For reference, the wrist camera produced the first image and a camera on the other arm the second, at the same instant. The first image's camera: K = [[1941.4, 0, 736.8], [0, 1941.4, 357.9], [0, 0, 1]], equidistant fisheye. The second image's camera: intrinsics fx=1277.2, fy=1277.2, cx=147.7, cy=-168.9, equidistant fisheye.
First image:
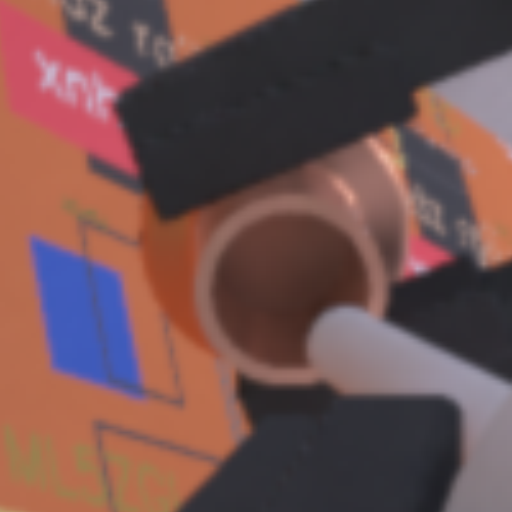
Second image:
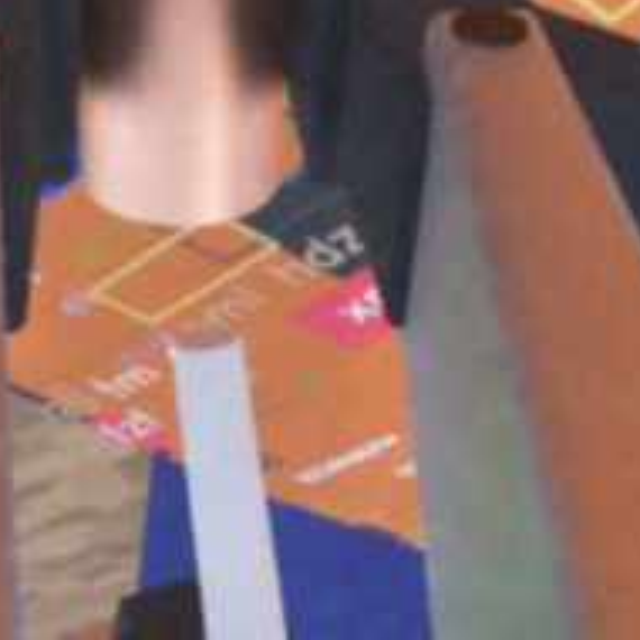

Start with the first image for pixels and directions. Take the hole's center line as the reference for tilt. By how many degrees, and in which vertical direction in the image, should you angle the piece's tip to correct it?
2.5° down

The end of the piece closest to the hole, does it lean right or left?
It leans left.

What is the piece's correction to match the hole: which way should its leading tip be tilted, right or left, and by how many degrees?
Right, 16.8 degrees

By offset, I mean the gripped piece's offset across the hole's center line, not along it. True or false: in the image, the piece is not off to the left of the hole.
True

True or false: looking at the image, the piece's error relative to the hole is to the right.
True

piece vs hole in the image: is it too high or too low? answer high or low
low

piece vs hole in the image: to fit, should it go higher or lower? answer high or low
high

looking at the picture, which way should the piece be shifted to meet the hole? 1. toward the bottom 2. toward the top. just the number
2
